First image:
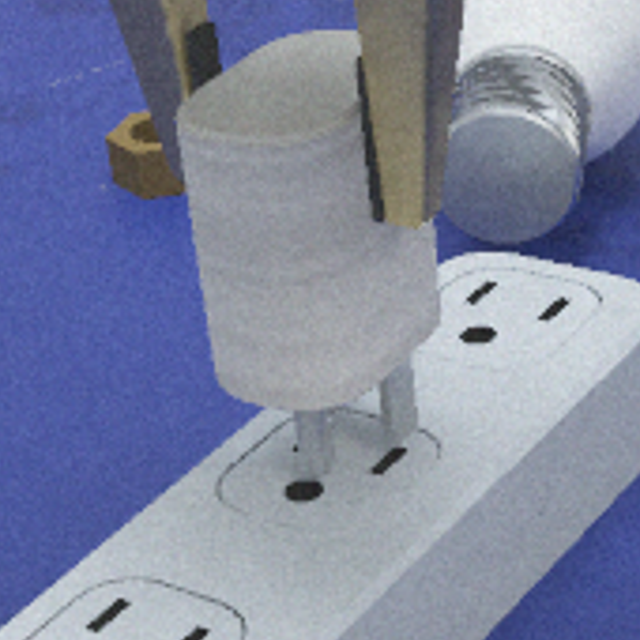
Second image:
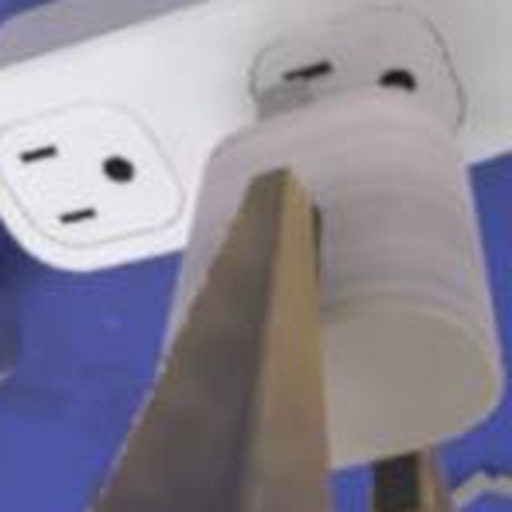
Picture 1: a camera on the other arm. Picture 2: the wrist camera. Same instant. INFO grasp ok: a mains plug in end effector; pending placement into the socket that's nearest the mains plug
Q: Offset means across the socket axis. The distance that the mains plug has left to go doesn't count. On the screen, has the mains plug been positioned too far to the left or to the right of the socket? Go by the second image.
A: It has been positioned too far to the left.
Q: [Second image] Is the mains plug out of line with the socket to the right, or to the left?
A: left
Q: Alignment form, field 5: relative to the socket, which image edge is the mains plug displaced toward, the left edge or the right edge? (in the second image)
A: Left edge
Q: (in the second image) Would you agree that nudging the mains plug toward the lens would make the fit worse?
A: No
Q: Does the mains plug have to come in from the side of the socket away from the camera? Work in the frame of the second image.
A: Yes
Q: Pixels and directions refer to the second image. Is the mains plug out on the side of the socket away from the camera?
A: Yes
